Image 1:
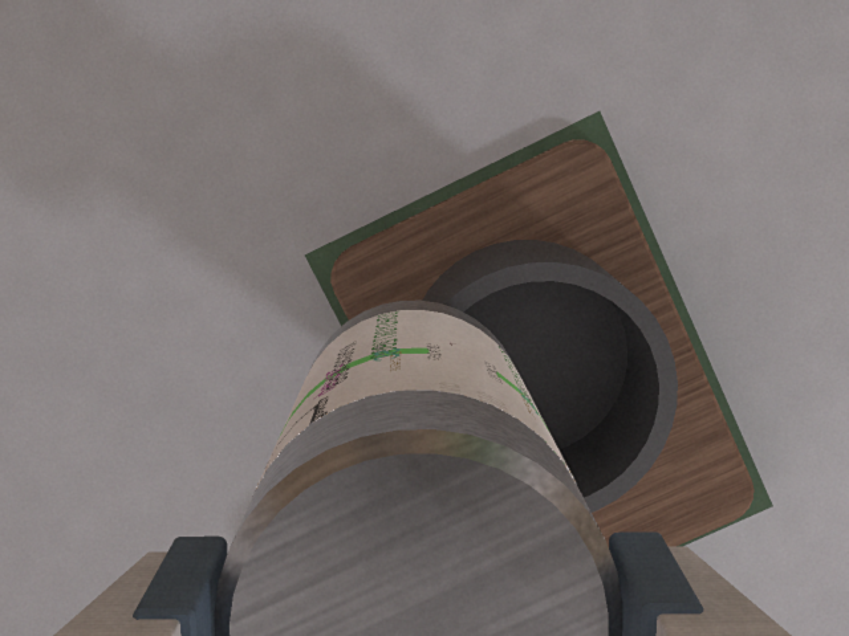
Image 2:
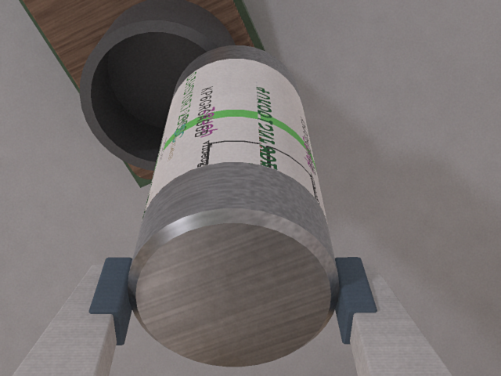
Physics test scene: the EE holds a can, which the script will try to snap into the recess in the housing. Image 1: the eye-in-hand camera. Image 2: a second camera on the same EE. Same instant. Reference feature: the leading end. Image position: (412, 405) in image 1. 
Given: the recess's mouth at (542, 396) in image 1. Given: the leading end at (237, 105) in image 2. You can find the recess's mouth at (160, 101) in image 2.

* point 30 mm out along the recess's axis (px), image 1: (563, 445)
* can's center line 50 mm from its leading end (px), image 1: (415, 487)
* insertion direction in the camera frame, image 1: [-0.01, -0.21, 0.98]
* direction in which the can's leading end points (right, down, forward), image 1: [-0.02, -0.16, 0.99]
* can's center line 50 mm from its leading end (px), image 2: (235, 181)
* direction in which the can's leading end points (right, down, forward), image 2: [-0.01, -0.54, 0.84]
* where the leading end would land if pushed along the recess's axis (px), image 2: (237, 100)
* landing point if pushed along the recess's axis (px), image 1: (412, 399)
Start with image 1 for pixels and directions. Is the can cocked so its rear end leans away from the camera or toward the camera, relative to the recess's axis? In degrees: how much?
toward, 3 degrees
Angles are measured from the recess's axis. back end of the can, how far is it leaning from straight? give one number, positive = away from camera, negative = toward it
-3°
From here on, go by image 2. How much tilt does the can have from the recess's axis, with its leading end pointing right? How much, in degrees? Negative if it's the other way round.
0
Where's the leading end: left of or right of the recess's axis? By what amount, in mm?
right, 26.5 mm
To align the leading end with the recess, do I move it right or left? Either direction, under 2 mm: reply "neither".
left
